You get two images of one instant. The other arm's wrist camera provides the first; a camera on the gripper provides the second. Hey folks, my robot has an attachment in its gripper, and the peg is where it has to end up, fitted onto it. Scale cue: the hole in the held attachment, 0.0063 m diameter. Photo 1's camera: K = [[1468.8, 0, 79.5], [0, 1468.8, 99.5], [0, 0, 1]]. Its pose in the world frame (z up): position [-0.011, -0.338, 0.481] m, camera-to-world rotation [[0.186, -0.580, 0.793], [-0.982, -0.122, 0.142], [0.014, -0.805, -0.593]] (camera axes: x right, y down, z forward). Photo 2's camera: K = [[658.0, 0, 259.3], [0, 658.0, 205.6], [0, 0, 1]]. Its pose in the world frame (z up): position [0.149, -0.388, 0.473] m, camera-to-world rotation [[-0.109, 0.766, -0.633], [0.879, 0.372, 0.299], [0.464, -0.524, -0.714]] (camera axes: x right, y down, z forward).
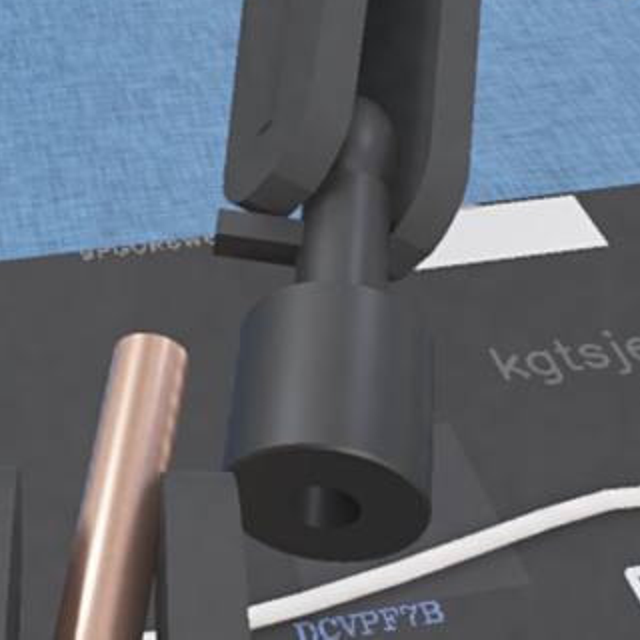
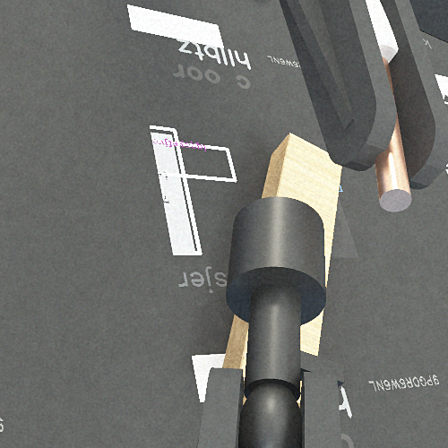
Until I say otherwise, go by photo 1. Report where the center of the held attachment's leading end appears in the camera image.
[323, 507]
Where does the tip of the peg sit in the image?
[151, 357]
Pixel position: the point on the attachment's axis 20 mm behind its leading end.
[337, 321]
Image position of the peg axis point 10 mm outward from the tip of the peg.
[170, 260]
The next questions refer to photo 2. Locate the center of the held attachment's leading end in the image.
[278, 228]
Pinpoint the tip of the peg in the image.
[395, 200]
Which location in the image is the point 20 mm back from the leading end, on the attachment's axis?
[275, 311]
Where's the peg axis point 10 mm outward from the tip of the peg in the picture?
[401, 240]
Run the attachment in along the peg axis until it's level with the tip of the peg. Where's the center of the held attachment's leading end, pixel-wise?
[278, 227]
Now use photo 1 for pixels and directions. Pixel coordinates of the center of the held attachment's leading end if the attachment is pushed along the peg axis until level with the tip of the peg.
[323, 509]
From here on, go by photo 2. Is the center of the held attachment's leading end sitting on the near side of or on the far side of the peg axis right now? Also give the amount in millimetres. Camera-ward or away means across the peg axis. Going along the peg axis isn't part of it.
5.8 mm to the far side
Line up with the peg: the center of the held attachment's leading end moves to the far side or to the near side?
near side
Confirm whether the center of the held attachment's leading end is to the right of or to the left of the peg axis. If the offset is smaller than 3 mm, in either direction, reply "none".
left
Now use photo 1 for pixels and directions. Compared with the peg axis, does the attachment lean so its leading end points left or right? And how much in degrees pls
0°
